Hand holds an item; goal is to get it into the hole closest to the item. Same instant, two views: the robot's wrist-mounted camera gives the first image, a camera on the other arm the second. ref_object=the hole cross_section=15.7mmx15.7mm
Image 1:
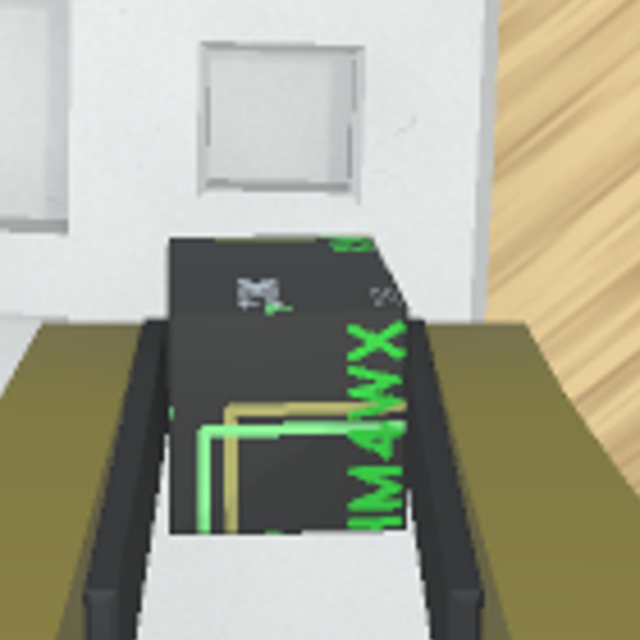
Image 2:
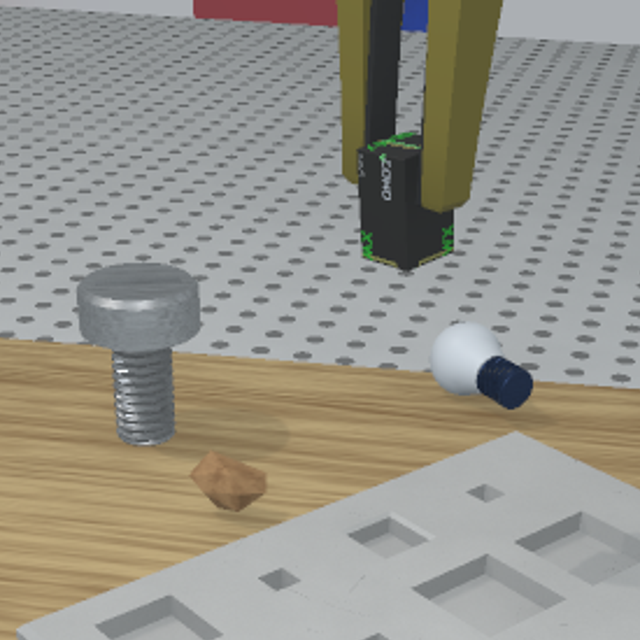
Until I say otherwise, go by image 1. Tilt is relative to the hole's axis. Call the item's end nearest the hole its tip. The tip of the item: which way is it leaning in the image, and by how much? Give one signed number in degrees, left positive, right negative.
3°
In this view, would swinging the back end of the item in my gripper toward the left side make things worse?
No
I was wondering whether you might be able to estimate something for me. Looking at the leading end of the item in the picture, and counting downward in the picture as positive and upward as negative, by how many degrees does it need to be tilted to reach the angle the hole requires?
-5°
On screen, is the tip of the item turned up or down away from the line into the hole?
down
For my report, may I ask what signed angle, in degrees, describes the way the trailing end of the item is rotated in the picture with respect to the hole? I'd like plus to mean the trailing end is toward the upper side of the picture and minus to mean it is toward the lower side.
+5°
